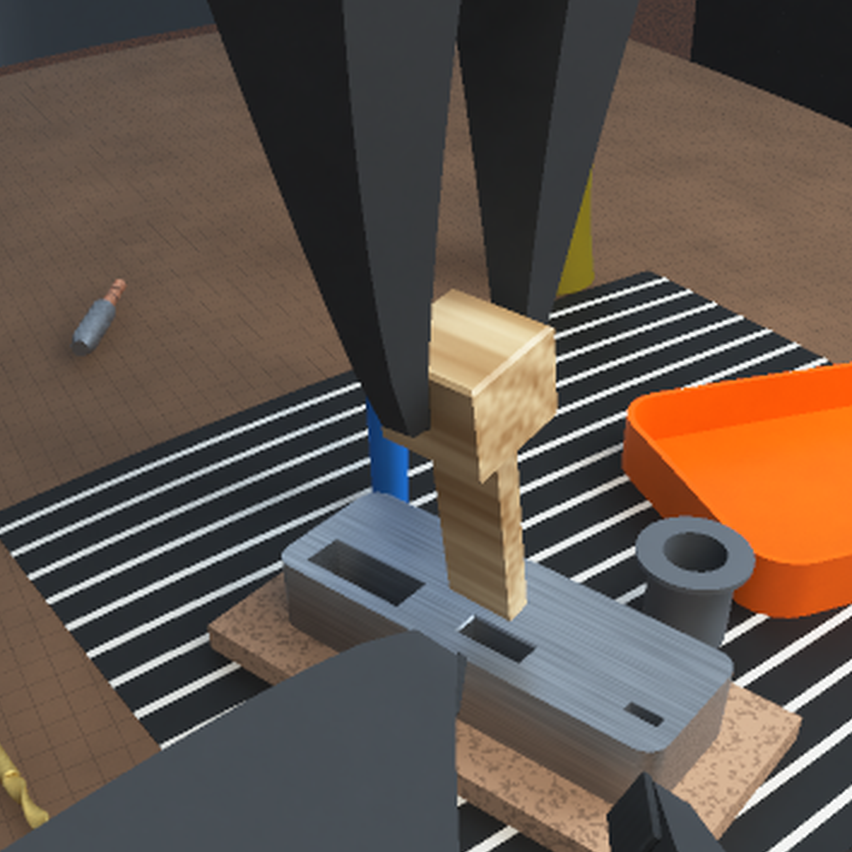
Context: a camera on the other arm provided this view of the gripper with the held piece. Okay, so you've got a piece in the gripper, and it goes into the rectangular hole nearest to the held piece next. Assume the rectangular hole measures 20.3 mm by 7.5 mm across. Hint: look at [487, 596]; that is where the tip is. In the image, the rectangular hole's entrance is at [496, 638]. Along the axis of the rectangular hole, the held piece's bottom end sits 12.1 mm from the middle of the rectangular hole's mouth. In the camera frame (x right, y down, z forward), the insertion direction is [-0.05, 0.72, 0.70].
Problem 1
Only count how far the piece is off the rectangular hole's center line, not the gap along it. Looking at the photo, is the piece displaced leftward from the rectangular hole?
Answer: Yes
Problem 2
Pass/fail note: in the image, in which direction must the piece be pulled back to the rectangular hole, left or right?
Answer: Right
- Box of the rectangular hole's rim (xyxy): [457, 616, 535, 661]
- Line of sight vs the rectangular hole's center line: 49°
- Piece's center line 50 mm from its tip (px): [473, 456]
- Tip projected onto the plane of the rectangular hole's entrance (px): [487, 631]
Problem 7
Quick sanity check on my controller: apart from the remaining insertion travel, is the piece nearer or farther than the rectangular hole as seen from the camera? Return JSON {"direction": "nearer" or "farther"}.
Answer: {"direction": "farther"}
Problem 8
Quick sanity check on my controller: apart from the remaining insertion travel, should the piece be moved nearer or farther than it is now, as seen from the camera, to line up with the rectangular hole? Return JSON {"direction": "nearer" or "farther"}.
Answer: {"direction": "nearer"}
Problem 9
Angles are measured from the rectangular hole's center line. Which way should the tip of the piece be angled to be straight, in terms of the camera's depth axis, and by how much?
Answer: Toward the camera, 10°
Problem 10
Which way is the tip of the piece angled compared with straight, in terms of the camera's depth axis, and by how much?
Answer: Away from the camera, 10°
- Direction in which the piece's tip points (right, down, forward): [0.03, 0.59, 0.81]
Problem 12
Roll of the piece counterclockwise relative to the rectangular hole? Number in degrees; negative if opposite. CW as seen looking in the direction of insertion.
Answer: -1
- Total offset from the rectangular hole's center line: 3.8 mm
